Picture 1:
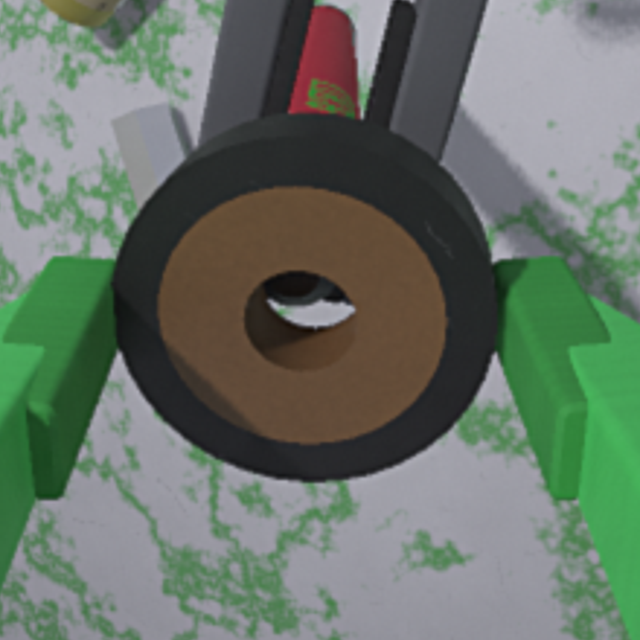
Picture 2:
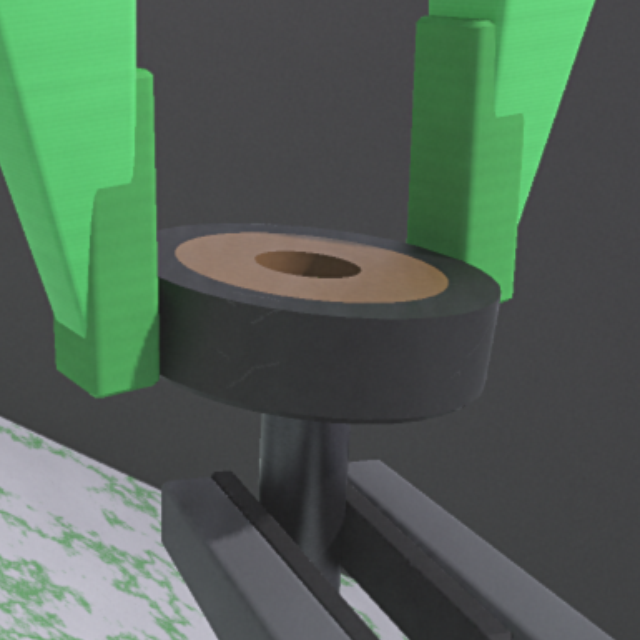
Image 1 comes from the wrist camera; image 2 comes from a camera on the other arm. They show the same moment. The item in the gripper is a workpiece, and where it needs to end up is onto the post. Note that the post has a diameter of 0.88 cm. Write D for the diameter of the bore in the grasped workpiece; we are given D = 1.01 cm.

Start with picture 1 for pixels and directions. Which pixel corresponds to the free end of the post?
(294, 275)

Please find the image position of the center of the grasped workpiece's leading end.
(313, 280)

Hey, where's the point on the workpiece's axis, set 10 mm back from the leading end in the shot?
(299, 322)

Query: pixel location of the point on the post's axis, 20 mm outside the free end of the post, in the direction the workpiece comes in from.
(282, 366)

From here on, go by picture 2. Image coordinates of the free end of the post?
(308, 372)

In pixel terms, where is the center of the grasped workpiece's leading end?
(294, 359)

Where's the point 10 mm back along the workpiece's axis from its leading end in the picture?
(307, 264)

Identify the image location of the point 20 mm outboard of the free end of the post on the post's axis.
(318, 181)

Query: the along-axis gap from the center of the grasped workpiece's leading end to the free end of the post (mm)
2 mm

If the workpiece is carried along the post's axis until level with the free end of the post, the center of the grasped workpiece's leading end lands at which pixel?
(293, 376)

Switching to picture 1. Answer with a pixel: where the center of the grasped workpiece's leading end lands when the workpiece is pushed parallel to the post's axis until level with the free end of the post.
(314, 273)

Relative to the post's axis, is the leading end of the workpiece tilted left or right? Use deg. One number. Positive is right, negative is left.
5

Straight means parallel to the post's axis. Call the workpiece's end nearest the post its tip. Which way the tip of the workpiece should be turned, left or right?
It should be turned to the left.

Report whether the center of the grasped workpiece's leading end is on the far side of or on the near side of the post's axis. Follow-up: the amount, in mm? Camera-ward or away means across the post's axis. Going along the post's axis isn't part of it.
0 mm

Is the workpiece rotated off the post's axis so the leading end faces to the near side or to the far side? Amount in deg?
0 degrees
